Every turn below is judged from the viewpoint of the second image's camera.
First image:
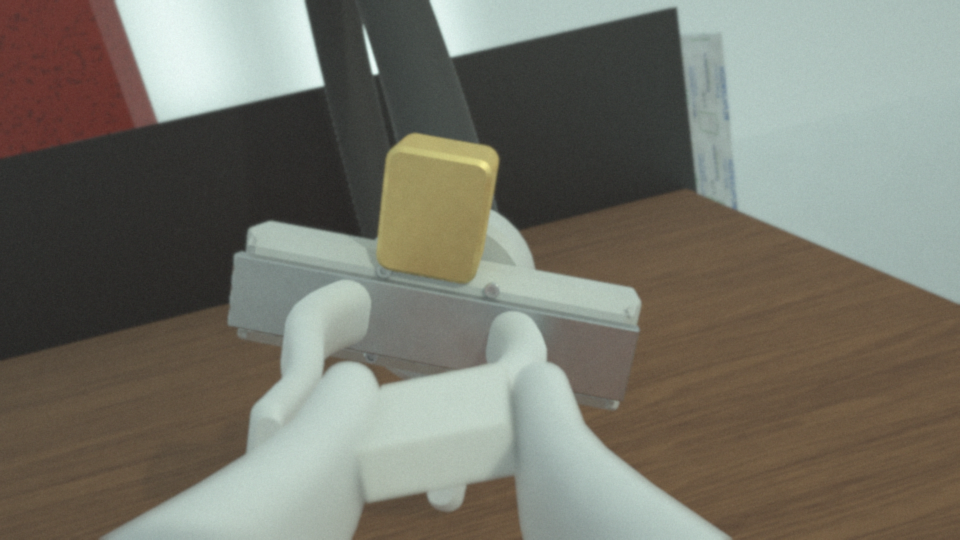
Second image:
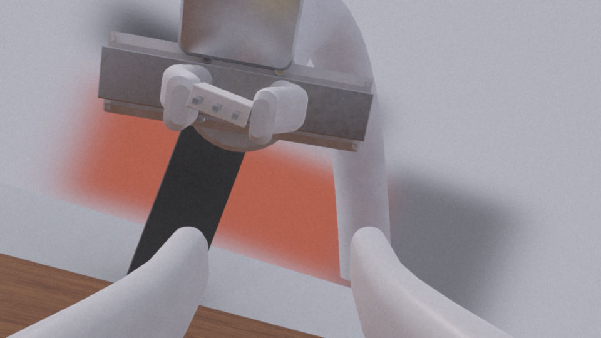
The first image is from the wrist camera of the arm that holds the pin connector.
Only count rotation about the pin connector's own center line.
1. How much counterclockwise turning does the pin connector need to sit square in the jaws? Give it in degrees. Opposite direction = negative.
11.8
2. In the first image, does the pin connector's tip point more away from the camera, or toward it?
away
